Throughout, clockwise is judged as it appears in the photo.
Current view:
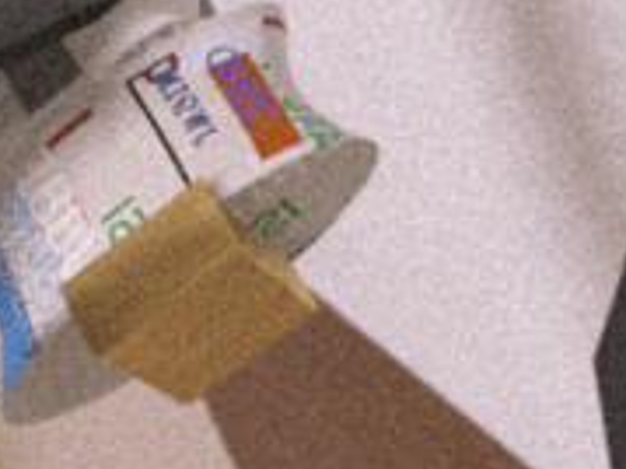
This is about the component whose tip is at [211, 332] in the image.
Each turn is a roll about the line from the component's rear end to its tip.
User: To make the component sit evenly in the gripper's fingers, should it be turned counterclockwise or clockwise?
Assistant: clockwise
